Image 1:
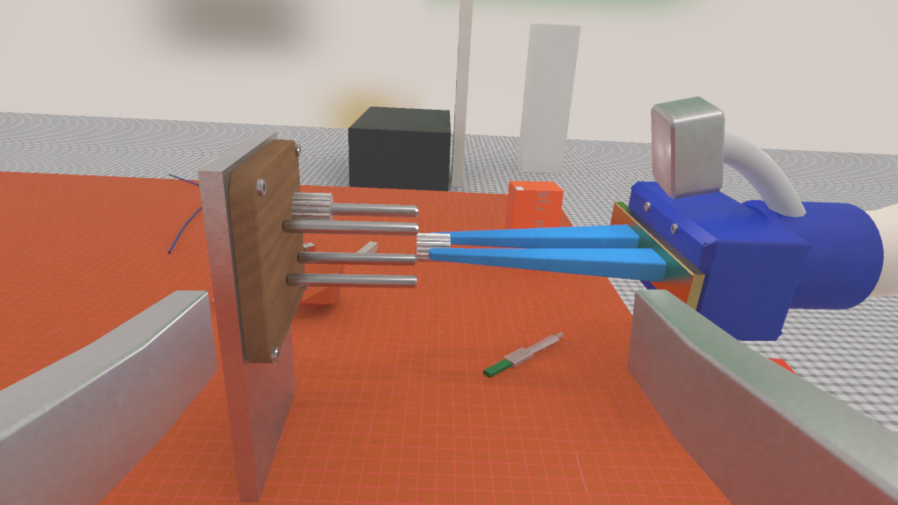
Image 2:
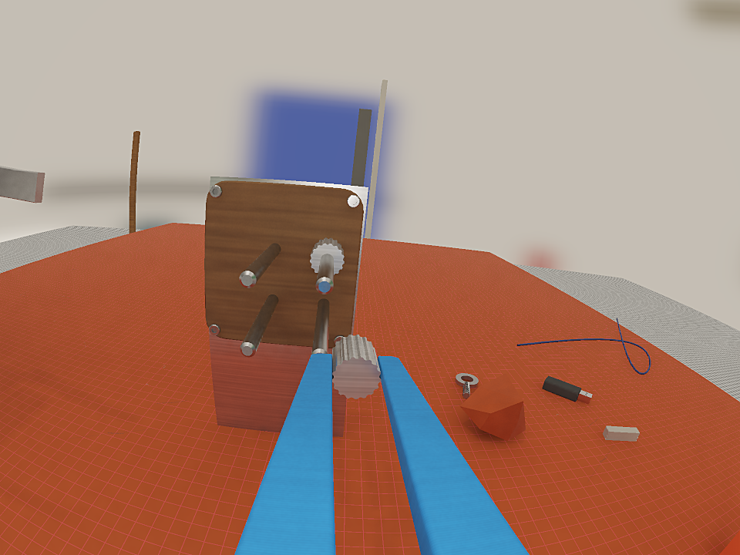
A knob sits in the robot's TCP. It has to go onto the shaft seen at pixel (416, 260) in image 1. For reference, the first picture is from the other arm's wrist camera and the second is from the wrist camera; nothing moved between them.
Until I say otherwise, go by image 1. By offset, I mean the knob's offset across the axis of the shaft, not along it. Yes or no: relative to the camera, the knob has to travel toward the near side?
Yes

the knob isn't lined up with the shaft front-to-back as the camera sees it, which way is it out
back, away from the camera

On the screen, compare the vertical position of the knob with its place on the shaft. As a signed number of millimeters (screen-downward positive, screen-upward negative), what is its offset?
-6.5 mm
